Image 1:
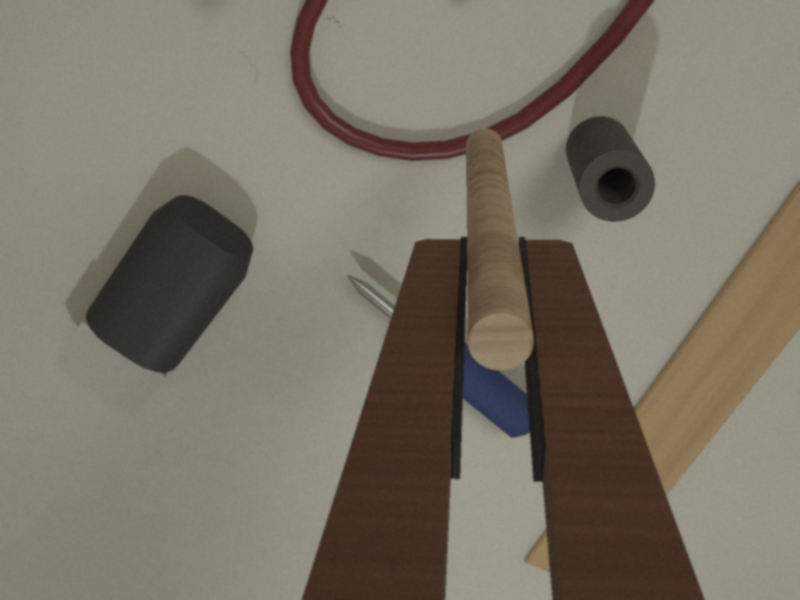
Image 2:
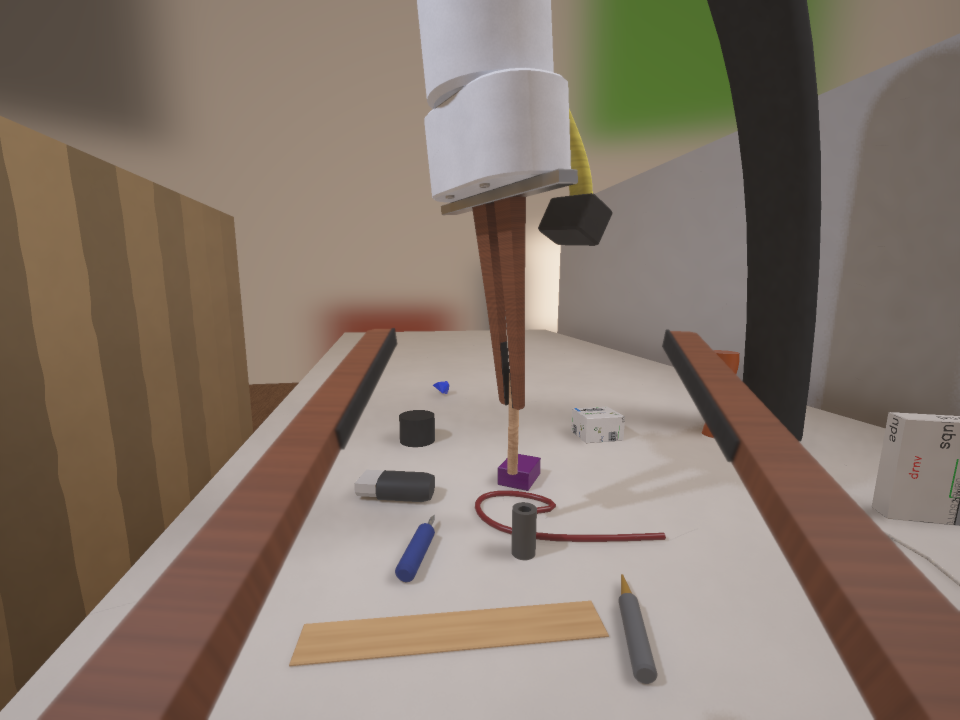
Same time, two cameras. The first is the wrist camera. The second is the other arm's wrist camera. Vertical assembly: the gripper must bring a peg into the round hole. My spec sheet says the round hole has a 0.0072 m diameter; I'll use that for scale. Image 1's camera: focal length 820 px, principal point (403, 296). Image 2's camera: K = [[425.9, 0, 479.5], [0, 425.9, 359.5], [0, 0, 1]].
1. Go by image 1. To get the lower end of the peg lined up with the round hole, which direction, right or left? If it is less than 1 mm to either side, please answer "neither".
Right
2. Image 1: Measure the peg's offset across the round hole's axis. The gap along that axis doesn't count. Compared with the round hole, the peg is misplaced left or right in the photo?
Left
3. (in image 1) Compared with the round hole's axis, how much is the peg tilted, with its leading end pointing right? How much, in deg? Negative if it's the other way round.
-1
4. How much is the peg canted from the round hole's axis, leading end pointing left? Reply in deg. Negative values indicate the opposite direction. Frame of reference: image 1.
1
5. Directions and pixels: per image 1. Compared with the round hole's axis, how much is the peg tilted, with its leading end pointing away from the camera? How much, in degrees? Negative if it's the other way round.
-1
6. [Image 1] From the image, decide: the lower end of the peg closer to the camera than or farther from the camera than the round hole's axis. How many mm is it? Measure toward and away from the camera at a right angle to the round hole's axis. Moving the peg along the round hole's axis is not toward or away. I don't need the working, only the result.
17.4 mm closer
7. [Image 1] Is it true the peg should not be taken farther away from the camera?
No
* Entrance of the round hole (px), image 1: (617, 186)
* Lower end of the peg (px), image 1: (484, 146)
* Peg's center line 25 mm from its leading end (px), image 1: (488, 192)
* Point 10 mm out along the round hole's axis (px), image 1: (625, 204)
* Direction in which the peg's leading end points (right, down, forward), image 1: [0.07, -0.44, 0.90]
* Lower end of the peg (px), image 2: (512, 472)
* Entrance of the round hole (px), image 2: (524, 508)
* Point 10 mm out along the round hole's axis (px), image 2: (525, 492)
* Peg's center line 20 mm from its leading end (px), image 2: (513, 442)
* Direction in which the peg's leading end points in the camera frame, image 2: [-0.01, 0.98, 0.20]
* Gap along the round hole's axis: 9.4 mm
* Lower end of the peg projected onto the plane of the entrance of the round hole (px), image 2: (512, 486)
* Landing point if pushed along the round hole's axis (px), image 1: (483, 133)
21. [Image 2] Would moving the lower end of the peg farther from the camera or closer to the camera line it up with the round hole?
Closer
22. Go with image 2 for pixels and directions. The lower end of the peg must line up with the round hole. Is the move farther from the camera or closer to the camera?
Closer
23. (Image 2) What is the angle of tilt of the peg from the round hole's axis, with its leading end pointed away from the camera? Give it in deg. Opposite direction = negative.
1
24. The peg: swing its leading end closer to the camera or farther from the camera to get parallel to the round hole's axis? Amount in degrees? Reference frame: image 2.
1° closer
